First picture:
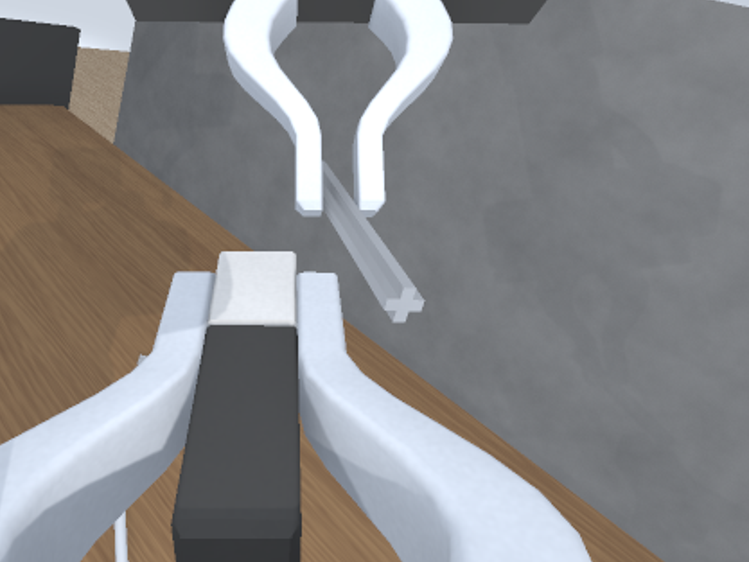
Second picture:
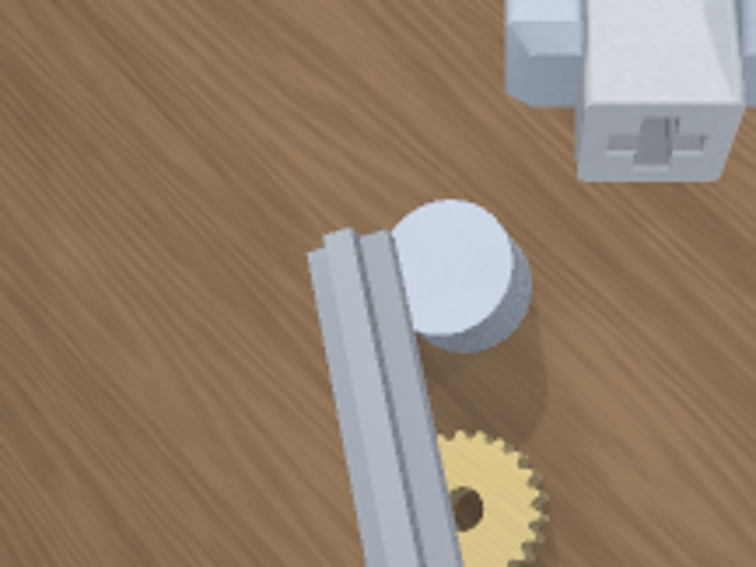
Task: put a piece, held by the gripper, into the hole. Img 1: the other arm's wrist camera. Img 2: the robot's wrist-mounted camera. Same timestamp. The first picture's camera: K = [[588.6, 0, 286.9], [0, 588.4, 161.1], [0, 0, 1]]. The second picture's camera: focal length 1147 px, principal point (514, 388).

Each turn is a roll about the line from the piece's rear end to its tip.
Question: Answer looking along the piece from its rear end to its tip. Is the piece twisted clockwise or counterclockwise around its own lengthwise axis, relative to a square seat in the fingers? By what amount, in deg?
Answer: counterclockwise, 12°
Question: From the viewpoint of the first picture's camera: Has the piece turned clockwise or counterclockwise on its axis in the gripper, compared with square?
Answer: clockwise
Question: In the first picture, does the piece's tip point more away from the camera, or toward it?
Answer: toward
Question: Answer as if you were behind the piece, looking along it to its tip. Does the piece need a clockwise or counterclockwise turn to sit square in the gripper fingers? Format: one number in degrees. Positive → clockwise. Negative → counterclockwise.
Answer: 12
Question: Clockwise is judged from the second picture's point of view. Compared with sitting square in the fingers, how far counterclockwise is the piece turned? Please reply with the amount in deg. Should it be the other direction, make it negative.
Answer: 12
